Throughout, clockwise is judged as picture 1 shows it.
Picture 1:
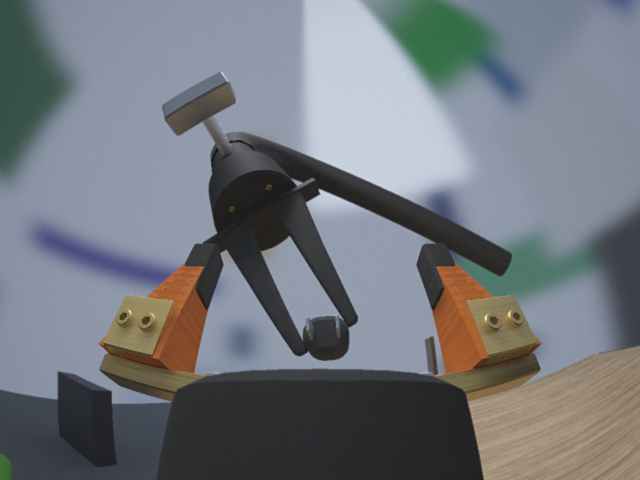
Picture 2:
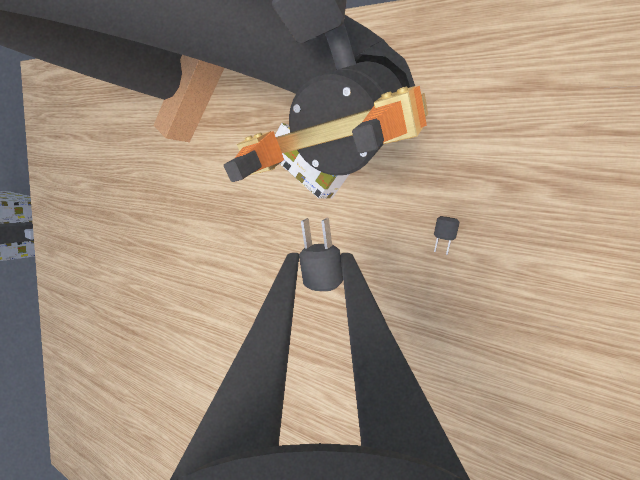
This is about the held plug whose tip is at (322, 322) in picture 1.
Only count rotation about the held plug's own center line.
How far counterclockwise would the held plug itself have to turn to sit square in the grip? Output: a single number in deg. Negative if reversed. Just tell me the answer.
27
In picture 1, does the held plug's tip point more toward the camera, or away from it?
toward
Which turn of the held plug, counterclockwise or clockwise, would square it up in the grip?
counterclockwise
